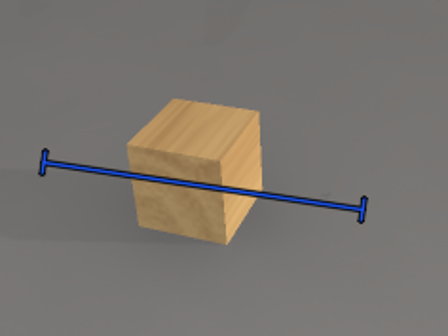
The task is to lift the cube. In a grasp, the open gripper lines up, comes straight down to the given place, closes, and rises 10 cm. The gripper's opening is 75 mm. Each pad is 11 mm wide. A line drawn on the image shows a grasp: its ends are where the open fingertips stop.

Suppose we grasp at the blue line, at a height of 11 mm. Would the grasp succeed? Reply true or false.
true
